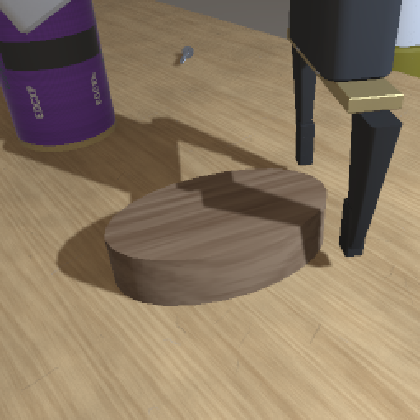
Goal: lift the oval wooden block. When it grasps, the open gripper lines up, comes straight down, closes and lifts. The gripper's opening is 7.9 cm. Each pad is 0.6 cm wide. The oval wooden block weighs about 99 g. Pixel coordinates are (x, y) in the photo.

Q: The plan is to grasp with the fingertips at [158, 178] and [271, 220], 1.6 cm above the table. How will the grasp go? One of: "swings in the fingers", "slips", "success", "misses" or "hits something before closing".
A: hits something before closing
